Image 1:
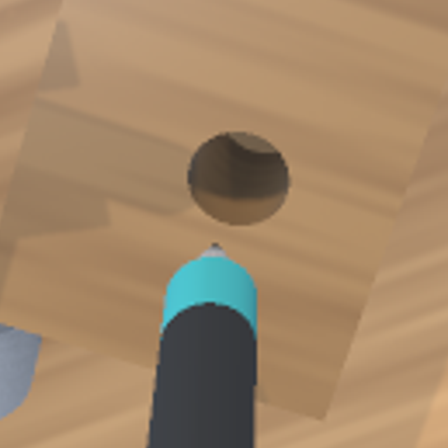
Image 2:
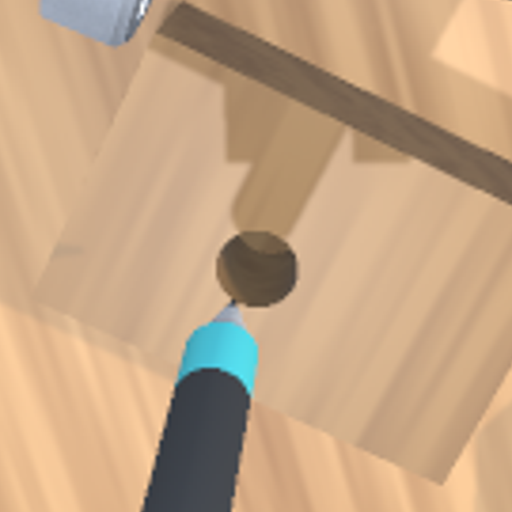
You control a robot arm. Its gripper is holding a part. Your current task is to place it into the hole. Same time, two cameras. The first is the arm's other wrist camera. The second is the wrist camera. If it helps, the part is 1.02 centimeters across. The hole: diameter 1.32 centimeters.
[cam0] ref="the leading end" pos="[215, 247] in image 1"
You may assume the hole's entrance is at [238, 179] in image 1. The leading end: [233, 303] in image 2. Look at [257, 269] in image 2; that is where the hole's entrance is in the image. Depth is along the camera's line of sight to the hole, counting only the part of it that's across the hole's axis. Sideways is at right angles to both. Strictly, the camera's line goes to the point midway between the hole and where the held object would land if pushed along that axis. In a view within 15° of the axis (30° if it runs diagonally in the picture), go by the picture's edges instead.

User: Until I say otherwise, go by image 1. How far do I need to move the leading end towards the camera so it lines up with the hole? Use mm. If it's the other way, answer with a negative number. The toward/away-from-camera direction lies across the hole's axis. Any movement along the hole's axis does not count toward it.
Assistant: 2.1

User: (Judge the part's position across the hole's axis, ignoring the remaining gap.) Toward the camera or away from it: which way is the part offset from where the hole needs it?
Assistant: Away

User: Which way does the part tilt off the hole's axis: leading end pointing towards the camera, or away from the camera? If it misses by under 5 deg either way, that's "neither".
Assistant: neither

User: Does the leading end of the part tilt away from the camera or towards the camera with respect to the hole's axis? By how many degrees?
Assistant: 4 deg away

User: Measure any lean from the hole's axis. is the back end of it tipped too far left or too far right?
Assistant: right
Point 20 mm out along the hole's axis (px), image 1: [212, 247]
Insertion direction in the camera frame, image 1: [0.00, -0.28, 0.96]
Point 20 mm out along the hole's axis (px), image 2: [243, 319]
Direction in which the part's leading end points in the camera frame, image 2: [0.00, -0.41, 0.91]
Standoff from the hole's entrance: 15.7 mm
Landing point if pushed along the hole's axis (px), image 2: [244, 264]
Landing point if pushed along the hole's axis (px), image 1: [235, 194]

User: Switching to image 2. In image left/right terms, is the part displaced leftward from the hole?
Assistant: Yes

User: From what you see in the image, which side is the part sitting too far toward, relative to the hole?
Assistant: The left
